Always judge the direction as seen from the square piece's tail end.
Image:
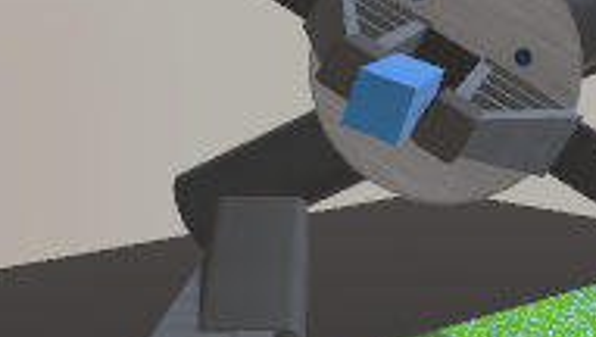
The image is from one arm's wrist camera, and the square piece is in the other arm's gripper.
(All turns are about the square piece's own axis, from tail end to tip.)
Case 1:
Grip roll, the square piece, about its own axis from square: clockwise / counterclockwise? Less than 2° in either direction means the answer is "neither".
Clockwise
